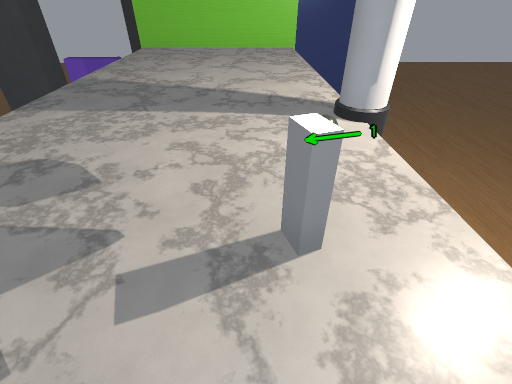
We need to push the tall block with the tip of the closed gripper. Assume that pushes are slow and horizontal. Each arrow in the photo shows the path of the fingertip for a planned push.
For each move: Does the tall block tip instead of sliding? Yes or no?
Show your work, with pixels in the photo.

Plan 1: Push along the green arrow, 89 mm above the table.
Center of mass: (306, 189)
Path: (359, 133) to (307, 139)
The push is 89 mm up, and the edge of the base is 11 mm past the center of mass.
Tipping takes table friction over about 0.1, and most tables have more.
Answer: Yes
